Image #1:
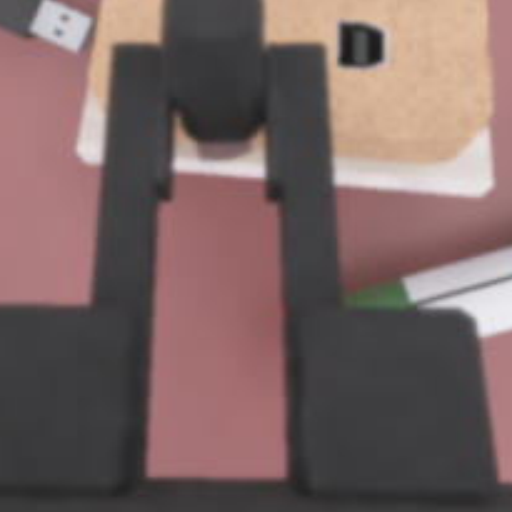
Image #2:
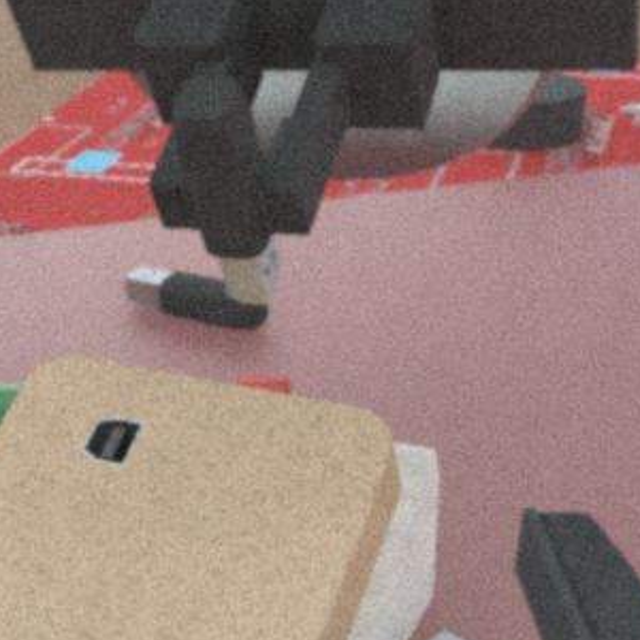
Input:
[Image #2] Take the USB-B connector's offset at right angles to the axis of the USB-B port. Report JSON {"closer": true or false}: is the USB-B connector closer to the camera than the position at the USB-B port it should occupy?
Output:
{"closer": false}
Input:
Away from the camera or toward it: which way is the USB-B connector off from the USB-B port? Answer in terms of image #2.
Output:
away
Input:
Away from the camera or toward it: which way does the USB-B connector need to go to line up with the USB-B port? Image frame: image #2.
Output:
toward
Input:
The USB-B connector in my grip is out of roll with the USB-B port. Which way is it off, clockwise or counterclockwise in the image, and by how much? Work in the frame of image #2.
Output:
Counterclockwise, by 5°.
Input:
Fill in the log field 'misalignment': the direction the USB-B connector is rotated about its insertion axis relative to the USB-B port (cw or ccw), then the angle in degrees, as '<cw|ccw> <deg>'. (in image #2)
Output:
ccw 5
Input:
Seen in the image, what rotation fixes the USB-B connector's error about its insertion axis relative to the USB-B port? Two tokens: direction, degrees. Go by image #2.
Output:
clockwise 5
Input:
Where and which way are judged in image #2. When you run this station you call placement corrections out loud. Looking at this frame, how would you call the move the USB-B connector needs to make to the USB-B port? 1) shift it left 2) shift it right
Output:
1
